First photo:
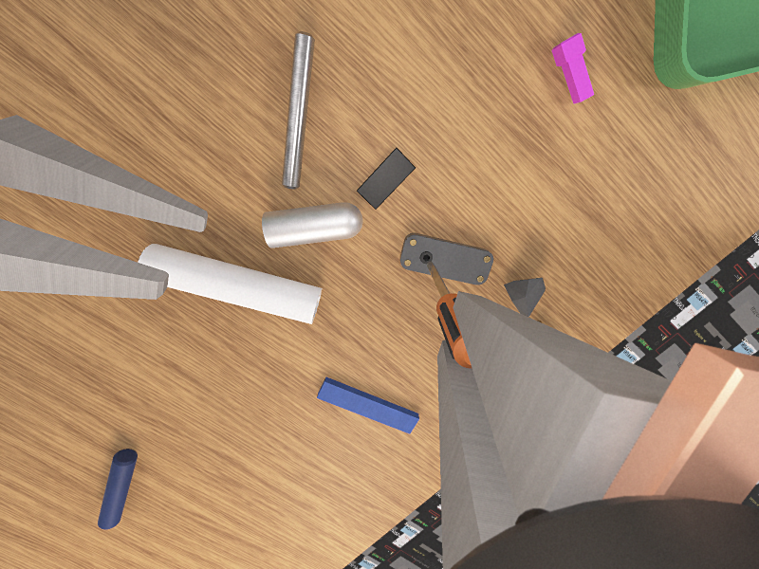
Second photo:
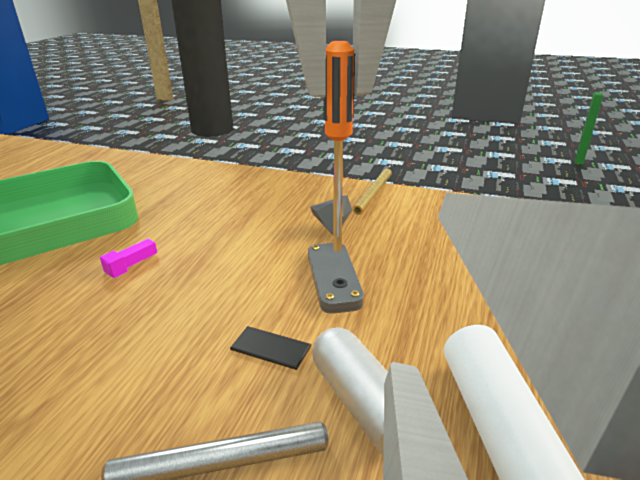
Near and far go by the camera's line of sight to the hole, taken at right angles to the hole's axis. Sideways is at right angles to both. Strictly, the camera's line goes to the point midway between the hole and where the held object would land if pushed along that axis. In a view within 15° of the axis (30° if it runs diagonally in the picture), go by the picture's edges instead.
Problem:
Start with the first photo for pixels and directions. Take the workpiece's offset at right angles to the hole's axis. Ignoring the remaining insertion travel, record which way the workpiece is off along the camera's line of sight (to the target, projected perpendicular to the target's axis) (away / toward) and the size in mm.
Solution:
Toward, 2.1 mm
